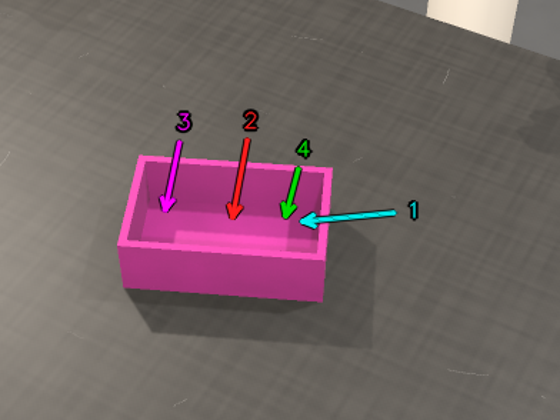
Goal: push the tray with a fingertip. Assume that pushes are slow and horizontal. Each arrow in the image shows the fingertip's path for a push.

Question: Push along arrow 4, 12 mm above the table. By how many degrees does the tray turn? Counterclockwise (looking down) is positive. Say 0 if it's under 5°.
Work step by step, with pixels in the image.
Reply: The push goes from (298, 168) to (285, 216).
In the image, it goes mostly down.
The center of mass is at (229, 232).
The push's line passes right of the center of mass.
Pushing down, right of the center of mass, turns it clockwise.
Answer: -15
